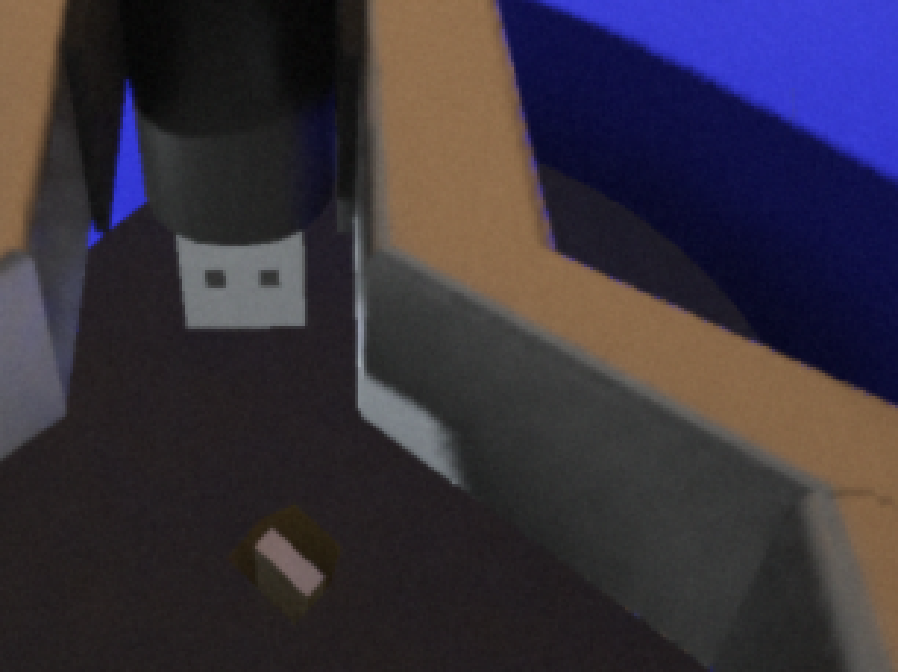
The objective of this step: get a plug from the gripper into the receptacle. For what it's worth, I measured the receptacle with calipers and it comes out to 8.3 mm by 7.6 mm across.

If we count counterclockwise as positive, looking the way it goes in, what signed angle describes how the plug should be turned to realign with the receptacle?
-42°

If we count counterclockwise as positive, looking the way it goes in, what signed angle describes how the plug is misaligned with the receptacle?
42°

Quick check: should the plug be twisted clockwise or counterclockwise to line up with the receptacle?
clockwise

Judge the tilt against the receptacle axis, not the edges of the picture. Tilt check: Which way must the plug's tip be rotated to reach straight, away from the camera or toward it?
The tip must be rotated 3° away from the camera.

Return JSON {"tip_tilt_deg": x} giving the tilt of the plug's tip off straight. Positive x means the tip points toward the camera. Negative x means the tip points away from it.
{"tip_tilt_deg": 3}

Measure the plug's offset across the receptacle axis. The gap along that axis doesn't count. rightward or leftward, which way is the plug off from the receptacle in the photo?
leftward

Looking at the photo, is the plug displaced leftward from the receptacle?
Yes

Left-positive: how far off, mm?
3 mm
